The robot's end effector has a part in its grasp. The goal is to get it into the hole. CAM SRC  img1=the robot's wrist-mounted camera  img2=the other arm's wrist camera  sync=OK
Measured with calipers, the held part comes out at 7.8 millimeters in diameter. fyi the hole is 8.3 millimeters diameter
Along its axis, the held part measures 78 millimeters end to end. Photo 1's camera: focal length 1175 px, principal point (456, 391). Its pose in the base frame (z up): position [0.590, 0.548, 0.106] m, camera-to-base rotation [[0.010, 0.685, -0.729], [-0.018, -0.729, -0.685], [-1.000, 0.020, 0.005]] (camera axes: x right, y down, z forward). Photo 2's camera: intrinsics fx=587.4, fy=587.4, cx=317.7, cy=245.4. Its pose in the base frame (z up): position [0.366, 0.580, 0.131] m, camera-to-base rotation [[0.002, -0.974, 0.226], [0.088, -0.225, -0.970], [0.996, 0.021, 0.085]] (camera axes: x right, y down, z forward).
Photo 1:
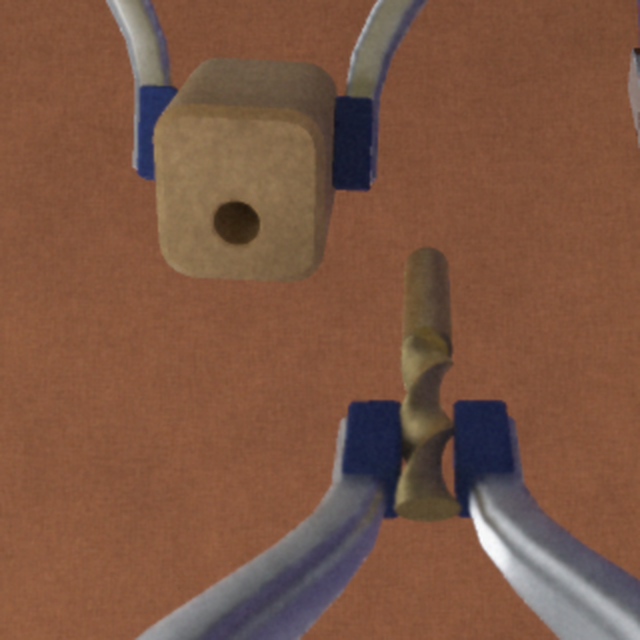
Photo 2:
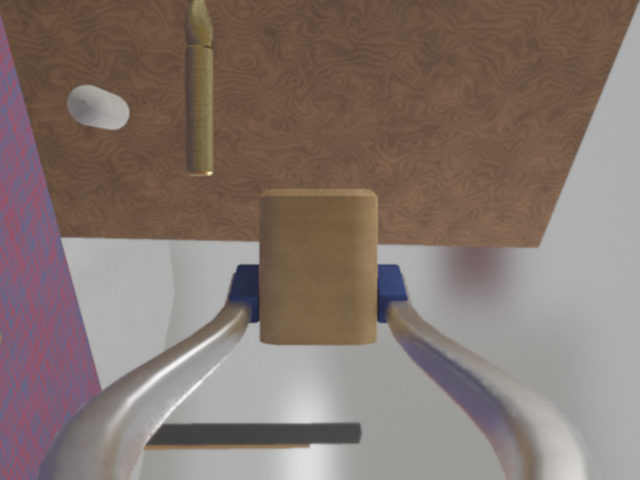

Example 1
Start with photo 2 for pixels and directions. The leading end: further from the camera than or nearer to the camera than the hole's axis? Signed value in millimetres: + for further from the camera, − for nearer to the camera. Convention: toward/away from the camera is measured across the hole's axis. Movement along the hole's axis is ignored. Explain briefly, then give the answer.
Photo 2: leading end at (199, 175), hole at (320, 192)
Photo 1: leading end at (426, 266), hole at (236, 224)
Let g be the gap along the axis, d the offset away from photo 2's camera, and s the offset to the right in photo 2
s ≈ -33.4 mm
In photo 2 it looks 5.0 mm out along the axis: 1.0 g - 0.05 d - 0.01 s = 5.0
In photo 1 it looks -5.9 mm out along the axis: 0.37 g + 0.83 d + 0.42 s = -5.9
Solving: g = 5.0 mm, d = 7.5 mm
Final answer: 7.5
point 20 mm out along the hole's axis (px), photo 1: (220, 266)
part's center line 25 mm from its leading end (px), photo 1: (427, 324)
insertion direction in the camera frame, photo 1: [-0.03, -0.47, 0.88]
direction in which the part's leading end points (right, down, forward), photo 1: [-0.02, -0.46, 0.89]
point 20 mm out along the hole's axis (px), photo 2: (320, 119)
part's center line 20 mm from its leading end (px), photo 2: (199, 103)
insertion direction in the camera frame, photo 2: [0.00, 1.00, 0.04]
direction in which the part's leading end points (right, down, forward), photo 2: [-0.01, 1.00, 0.05]
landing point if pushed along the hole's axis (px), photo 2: (199, 193)
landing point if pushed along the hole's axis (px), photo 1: (426, 255)
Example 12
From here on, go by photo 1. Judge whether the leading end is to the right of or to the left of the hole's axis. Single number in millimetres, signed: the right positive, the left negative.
34.2
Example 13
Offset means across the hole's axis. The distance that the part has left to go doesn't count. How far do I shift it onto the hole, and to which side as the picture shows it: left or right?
34.2 mm to the left
